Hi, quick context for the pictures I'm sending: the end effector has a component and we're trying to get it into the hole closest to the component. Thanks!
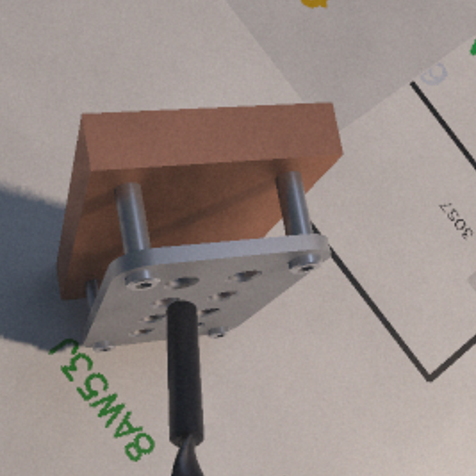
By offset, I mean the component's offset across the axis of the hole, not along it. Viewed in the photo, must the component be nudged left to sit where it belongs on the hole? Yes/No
No
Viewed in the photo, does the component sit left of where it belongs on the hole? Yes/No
Yes
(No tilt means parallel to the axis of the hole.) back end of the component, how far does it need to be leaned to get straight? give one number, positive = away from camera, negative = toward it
+27°
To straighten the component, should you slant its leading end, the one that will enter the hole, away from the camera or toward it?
toward
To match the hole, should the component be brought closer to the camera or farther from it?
Closer
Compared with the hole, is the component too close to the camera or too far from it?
Too far
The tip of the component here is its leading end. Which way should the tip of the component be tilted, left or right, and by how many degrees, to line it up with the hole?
Left, 6 degrees
